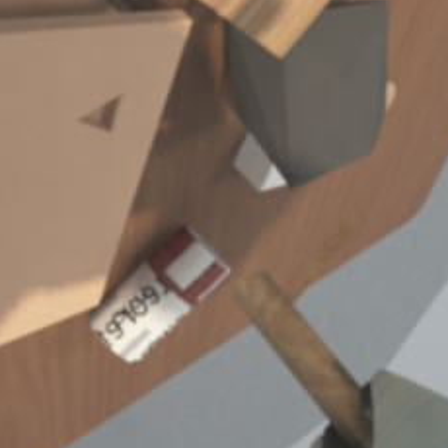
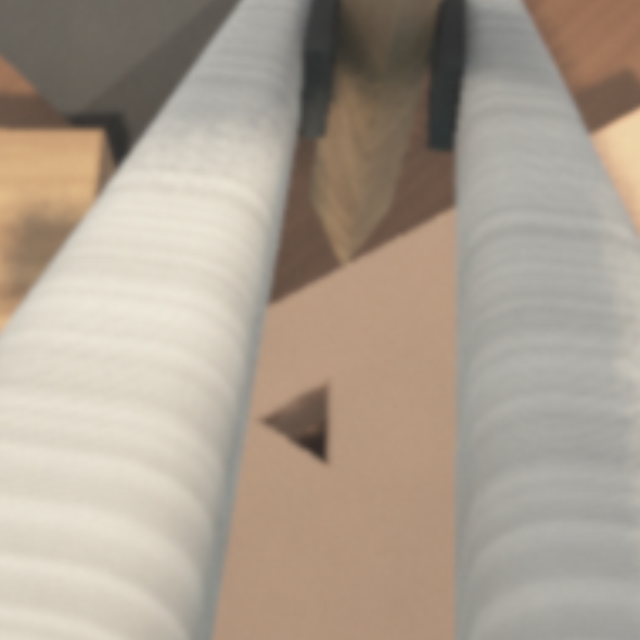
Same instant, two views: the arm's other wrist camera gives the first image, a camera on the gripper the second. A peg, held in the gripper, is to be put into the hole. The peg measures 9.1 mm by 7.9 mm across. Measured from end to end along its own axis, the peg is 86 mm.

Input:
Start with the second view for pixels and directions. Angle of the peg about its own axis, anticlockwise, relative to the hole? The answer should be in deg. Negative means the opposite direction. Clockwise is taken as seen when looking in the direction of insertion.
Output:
-35
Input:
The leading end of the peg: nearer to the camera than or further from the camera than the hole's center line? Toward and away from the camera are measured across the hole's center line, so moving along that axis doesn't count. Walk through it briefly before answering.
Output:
The second view: tip at (347, 223), hole at (305, 421)
The first view: tip at (244, 283), hole at (103, 117)
Let g be the gap along the axis, d the offset away from the second view's camera, and s the offset to the right in the second view
s ≈ 4.7 mm
In the second view it looks 20.3 mm out along the axis: 0.26 g + 0.97 d - 0.05 s = 20.3
In the first view it looks 43.7 mm out along the axis: 0.79 g + 0.59 d + 0.18 s = 43.7
Solving: g = 48.1 mm, d = 8.3 mm
Final answer: Further
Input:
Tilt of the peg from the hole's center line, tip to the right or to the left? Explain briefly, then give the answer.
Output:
Tip at (347, 223)
30 mm back along its center line: (375, 90)
If it were straight, that would be at (354, 90)
The difference has a component of 20.6 px to the right
At about 10.91 px/mm, that's 20.6 / 10.91 = 1.9 mm
Its rear end leans asin(1.9 / 30) = 4° that way, so its tip points to the left
Final answer: Left
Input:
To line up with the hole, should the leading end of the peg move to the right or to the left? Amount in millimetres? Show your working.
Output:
Tip at (347, 223), hole at (305, 421)
Gap along the axis ≈ 48.2 mm
Pushed straight in, it lands at (340, 361)
Its miss has a component of 33.7 px to the right
Scale that way ≈ 7.17 px/mm
Offset = 33.7 / 7.17 = 4.7 mm
Final answer: Left, 4.7 mm
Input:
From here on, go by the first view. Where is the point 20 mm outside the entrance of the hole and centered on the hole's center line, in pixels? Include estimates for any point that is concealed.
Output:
(156, 173)
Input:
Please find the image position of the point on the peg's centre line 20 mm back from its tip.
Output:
(303, 357)
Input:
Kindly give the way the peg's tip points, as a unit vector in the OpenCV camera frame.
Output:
[-0.65, -0.67, 0.36]
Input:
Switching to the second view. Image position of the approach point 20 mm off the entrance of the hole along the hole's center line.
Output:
(304, 377)
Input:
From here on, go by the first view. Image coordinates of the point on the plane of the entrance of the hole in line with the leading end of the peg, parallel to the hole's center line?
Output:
(114, 141)
